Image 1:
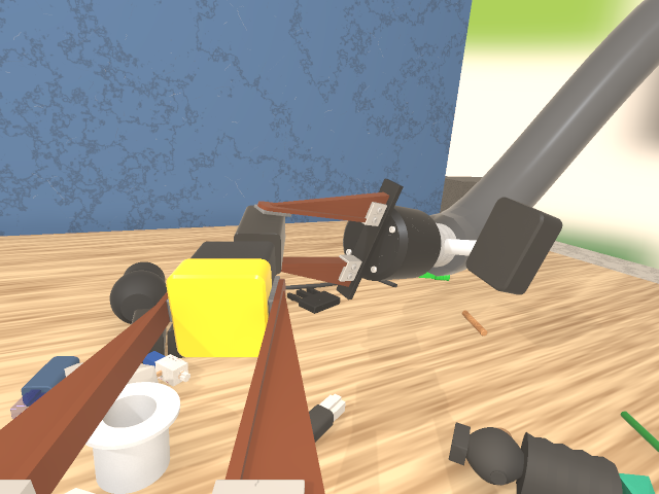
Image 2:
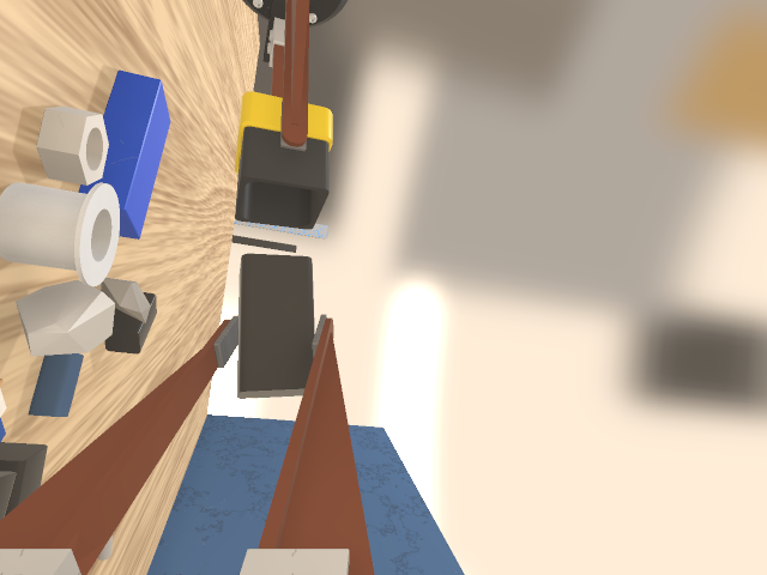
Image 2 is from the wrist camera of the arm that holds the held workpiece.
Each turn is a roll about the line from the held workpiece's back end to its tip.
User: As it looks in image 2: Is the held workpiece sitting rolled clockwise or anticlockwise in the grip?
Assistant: clockwise
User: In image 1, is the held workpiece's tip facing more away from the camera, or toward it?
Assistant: toward
